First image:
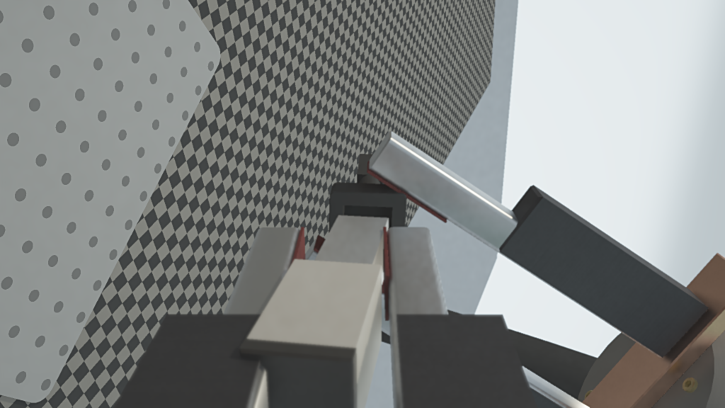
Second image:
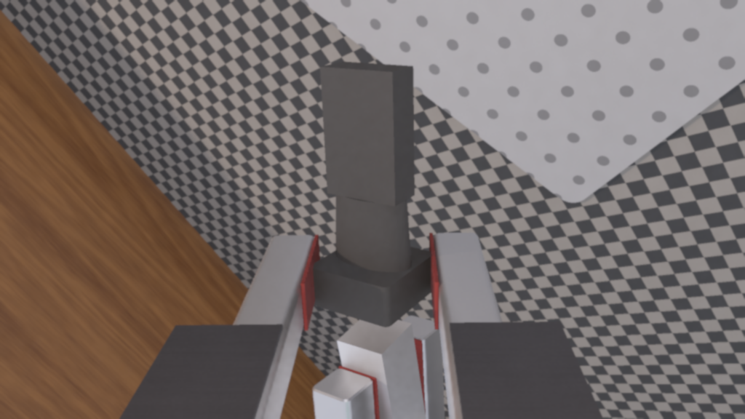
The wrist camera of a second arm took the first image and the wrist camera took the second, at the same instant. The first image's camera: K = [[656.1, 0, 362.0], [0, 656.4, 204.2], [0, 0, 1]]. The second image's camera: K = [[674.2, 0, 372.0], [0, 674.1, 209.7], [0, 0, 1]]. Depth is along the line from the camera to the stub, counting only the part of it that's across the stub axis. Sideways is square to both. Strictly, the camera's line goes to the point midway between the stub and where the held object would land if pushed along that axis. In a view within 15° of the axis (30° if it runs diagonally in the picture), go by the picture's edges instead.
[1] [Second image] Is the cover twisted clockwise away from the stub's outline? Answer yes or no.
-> No
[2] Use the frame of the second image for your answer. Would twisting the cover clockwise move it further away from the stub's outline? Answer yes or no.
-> No
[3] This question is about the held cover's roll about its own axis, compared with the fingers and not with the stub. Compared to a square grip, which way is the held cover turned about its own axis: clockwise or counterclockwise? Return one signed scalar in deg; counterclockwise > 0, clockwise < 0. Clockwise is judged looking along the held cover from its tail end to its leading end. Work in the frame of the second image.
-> -31
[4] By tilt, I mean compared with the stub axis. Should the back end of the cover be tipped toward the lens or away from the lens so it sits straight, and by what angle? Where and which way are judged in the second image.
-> Toward the lens, 4°
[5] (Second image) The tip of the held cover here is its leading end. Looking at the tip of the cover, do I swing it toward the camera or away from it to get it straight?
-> Away
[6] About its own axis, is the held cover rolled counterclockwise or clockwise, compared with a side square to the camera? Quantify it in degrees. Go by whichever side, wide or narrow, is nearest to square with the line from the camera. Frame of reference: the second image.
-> clockwise, 34°
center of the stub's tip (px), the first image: [363, 239]
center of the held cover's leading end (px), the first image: [366, 229]
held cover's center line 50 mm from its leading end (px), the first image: [370, 186]
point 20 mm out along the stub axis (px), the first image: [373, 215]
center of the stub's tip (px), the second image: [374, 332]
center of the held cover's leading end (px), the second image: [374, 297]
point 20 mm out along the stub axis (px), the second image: [363, 270]
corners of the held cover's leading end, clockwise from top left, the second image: [310, 305], [362, 270], [435, 289], [388, 329]
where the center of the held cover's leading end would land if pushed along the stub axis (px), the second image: [380, 331]
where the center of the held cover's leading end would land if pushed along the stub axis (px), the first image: [361, 243]
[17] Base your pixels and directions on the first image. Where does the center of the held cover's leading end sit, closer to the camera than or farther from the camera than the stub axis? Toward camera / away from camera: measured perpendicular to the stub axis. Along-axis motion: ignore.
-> farther
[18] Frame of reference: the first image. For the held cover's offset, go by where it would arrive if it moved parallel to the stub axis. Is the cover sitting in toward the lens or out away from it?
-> out
